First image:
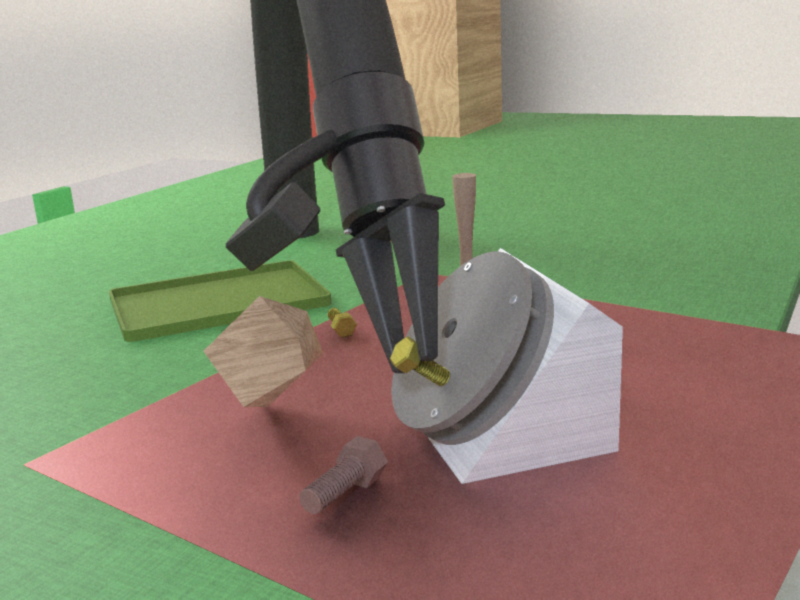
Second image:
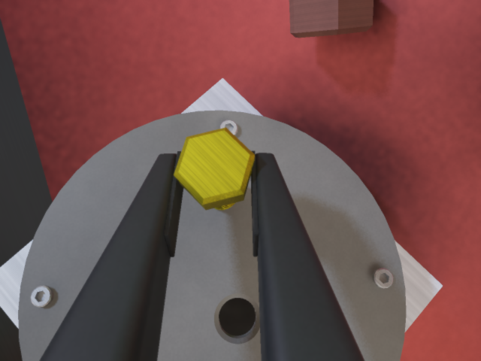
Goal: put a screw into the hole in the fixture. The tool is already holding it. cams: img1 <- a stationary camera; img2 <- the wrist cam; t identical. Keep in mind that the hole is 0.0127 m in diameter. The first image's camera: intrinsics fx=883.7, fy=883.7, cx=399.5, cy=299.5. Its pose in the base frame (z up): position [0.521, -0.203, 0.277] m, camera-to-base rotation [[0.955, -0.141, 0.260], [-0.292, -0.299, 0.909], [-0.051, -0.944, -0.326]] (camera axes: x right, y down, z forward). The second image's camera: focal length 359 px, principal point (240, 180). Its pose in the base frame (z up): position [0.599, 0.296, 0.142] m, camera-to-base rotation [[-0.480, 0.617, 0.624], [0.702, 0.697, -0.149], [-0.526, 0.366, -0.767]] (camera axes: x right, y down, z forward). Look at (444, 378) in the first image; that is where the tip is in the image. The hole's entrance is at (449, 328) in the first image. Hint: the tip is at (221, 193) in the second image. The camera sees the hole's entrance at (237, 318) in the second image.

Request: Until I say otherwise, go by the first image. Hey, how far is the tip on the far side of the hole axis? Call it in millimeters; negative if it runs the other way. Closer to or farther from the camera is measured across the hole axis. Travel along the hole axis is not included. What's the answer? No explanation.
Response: -30.2
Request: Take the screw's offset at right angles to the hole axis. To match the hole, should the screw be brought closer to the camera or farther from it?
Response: Farther
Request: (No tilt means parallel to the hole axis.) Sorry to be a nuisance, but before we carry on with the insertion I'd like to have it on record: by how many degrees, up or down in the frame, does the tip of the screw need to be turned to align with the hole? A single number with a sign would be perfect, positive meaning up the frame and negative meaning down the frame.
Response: +2°
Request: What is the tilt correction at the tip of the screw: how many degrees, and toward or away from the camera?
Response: 2° toward the camera
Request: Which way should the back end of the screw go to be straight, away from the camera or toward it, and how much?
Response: Away from the camera, 2 degrees.
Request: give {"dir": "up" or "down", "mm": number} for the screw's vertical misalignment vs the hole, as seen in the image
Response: {"dir": "down", "mm": 29.0}
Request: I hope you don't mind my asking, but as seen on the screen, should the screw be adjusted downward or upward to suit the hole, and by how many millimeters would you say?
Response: Upward, 29.0 mm
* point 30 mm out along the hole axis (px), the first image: (414, 306)
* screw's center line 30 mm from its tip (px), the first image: (408, 355)
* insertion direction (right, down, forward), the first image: [0.78, 0.48, 0.41]
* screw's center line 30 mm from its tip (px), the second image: (216, 170)
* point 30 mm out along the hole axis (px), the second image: (242, 332)
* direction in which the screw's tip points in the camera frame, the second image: [0.00, 0.25, 0.97]
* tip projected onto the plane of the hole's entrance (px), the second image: (221, 194)
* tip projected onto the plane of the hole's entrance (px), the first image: (444, 379)
